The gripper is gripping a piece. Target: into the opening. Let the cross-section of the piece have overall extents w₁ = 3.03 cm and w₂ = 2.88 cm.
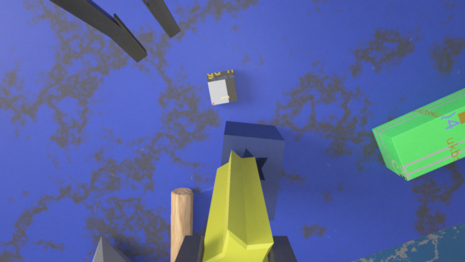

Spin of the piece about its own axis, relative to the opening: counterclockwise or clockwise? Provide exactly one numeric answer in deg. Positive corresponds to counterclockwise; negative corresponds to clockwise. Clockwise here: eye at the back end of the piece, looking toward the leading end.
6
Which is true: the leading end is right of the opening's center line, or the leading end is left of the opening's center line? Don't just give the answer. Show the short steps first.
Leading end at (237, 168), opening at (250, 167)
Gap along the axis ≈ 1.1 mm
Pushed straight in, it lands at (237, 167)
Its miss has a component of 12.1 px left
Scale that way ≈ 1.29 px/mm
Offset = 12.1 / 1.29 = 9.4 mm
Final answer: left
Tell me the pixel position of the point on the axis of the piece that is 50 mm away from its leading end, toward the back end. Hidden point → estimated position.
(238, 194)
